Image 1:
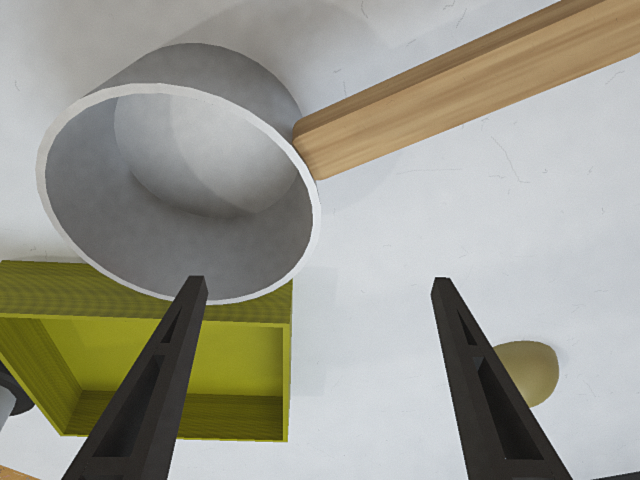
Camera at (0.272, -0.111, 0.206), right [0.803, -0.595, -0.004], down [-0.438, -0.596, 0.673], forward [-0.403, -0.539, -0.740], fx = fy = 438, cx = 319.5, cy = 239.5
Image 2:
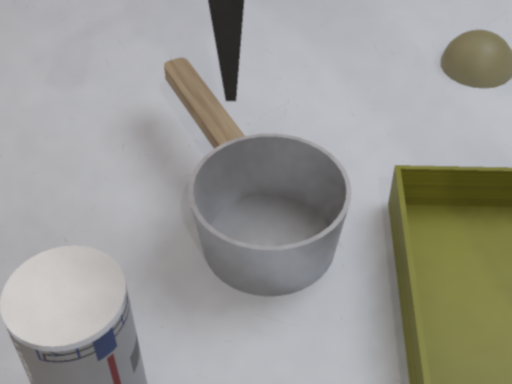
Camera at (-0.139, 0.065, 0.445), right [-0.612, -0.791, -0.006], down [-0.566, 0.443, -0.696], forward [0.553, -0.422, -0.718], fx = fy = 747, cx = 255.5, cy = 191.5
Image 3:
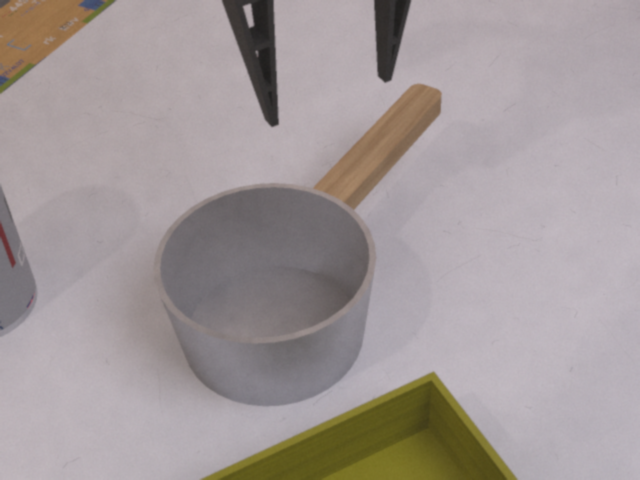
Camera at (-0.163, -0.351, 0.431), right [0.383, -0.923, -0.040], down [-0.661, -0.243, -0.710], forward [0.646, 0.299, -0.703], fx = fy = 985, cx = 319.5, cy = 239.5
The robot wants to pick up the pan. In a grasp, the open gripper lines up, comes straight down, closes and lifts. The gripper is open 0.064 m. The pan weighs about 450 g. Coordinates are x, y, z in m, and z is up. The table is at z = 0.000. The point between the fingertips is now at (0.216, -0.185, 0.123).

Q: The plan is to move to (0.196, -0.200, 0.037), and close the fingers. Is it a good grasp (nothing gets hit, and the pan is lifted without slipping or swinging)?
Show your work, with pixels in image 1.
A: Open fingertips: (235, 180) and (373, 181)
Their height above the table: 0.037 m
Way in: clear.
The fingers overlap it by 0.024 m from their tips.
Width at the pads: 0.006 m
Once gripped, the pads press on it head-on.
Weight: about 450 g
Center of mass: (217, 163), 0.047 m horizontally from the middle of where it's gripped
The pads can hold that.
Answer: Yes
